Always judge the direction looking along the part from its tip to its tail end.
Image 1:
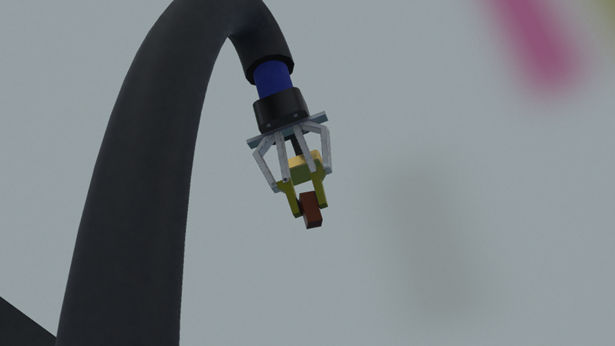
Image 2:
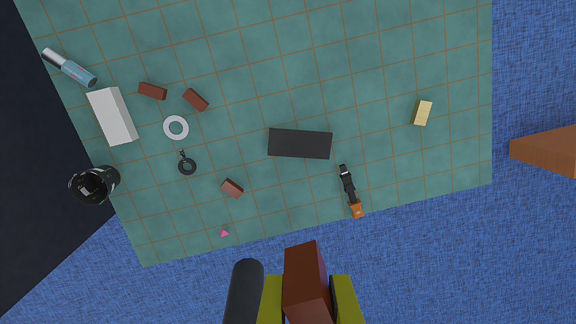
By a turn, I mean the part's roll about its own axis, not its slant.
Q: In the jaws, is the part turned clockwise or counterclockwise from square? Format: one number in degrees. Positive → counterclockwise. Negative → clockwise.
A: -20
